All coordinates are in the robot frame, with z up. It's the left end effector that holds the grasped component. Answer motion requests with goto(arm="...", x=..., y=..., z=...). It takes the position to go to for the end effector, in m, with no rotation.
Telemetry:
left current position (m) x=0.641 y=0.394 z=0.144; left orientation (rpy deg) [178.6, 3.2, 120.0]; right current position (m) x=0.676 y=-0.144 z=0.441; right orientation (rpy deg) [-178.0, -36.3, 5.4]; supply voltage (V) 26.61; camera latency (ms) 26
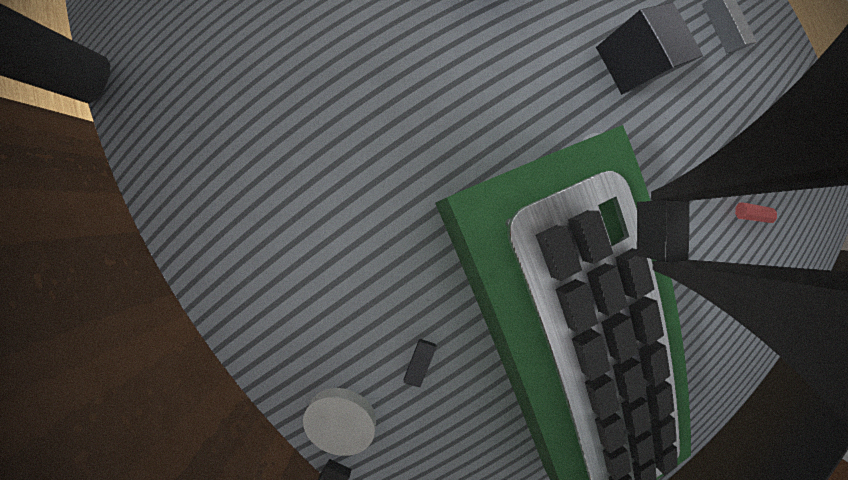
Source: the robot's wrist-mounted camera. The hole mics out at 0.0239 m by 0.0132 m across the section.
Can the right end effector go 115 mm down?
goto(arm="right", x=0.676, y=-0.144, z=0.326)
